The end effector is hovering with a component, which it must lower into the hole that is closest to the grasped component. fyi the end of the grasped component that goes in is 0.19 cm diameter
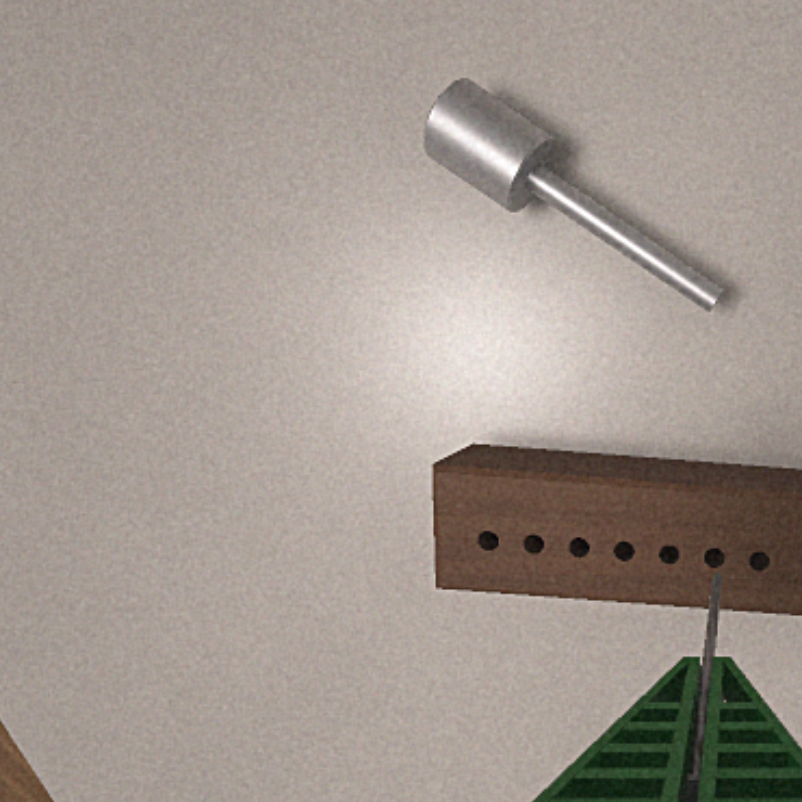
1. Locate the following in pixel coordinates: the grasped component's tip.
(718, 572)

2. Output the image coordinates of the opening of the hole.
(714, 558)

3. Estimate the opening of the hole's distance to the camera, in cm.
16.0 cm

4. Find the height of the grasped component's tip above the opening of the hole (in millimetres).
7.9

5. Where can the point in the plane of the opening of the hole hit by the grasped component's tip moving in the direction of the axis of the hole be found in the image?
(719, 560)

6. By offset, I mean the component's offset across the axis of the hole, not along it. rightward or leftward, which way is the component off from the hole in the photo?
rightward

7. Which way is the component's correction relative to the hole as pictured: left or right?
Left

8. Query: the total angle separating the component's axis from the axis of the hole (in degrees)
0
